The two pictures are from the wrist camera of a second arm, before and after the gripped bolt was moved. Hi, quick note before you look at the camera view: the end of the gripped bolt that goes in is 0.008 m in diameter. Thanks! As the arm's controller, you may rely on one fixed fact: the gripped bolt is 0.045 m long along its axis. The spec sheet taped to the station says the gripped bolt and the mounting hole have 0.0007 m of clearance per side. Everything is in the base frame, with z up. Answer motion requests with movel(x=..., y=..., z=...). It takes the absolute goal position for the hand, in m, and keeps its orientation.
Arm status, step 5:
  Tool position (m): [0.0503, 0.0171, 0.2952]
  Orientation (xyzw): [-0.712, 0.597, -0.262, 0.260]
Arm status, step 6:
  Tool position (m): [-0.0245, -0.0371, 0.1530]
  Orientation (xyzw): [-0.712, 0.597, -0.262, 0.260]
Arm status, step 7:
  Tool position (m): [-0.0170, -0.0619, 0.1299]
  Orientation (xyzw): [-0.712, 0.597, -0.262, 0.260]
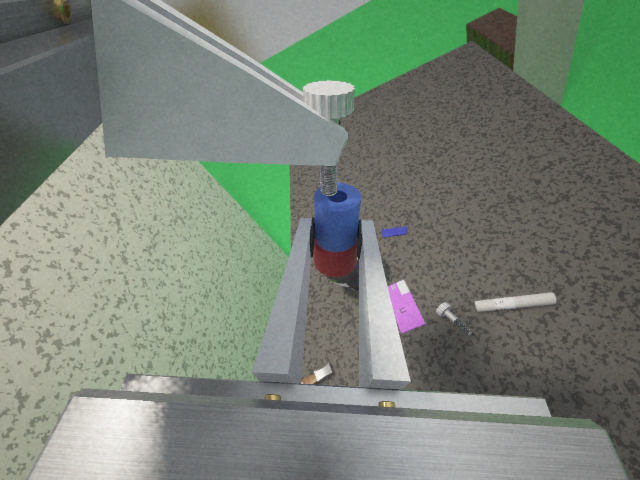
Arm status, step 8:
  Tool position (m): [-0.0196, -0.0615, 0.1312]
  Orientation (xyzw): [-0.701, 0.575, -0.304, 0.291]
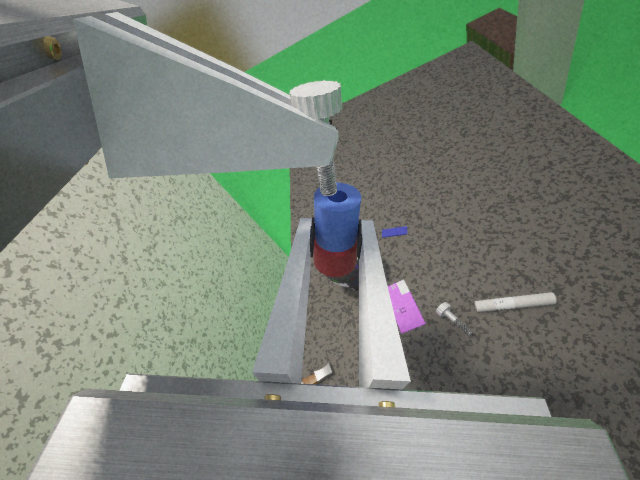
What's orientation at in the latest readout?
[-0.701, 0.575, -0.304, 0.291]
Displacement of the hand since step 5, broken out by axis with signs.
[-0.0699, -0.0786, -0.1640]
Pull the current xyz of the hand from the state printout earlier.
[-0.0196, -0.0615, 0.1312]
